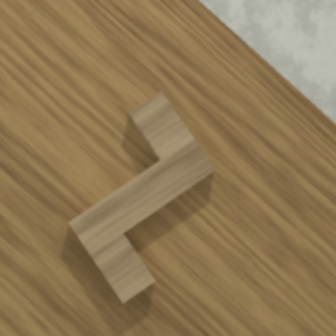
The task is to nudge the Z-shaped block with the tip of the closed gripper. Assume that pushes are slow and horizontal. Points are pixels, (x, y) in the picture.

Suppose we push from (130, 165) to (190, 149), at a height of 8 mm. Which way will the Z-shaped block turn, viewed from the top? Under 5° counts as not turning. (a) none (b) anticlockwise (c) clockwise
c
